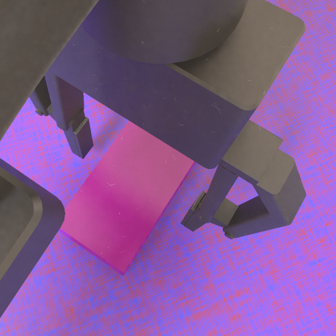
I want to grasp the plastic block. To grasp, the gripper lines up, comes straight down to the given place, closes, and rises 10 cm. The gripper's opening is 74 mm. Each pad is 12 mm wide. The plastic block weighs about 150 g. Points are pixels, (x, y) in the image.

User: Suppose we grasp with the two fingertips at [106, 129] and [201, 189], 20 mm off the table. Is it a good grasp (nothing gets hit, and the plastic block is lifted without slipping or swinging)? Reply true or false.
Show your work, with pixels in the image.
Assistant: Way in: clear.
The fingers overlap it by 14 mm from their tips.
Width at the pads: 48 mm
Once gripped, the pads press on it head-on.
Weight: about 150 g
Center of mass: [134, 185], 21 mm horizontally from the middle of where it's gripped
The pads can hold that.
Answer: true
